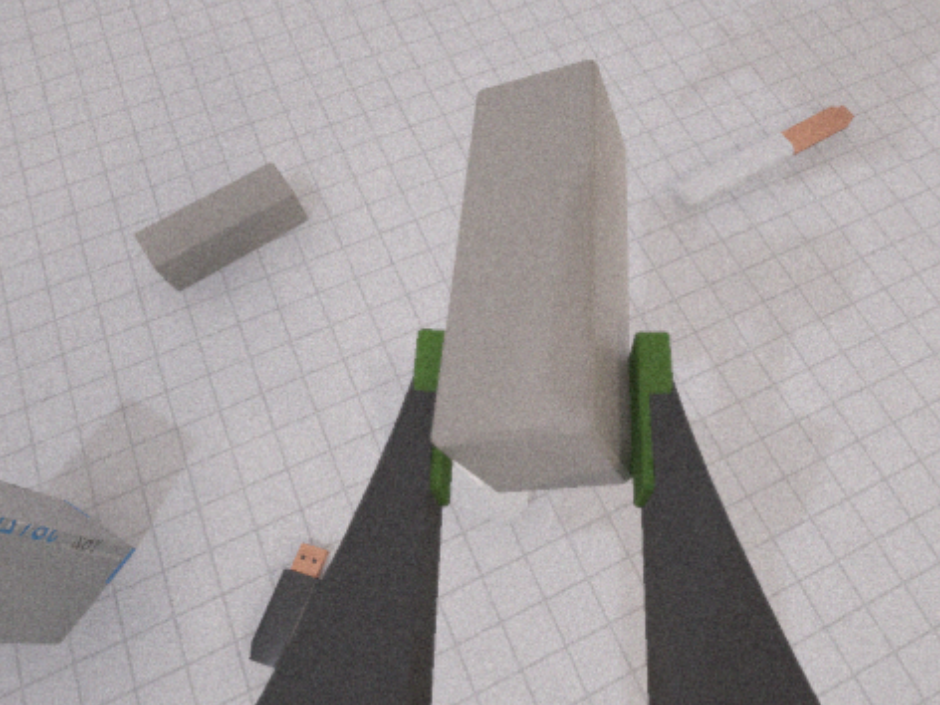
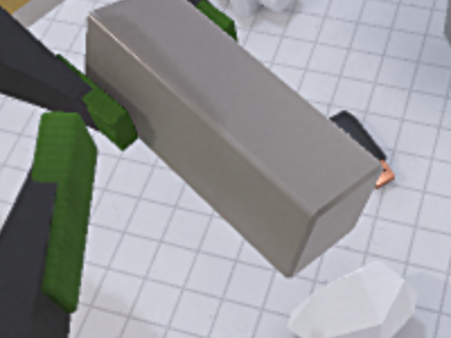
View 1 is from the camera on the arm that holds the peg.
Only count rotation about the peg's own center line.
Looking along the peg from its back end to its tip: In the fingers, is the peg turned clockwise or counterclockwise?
Counterclockwise
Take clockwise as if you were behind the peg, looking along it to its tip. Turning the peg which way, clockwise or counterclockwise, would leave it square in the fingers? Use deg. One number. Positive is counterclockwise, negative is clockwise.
-20.7
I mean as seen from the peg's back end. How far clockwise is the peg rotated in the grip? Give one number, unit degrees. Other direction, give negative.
-20.7
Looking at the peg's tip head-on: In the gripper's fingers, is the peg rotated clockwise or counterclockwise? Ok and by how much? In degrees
Clockwise, 20.7 degrees
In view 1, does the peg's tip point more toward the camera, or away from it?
Away
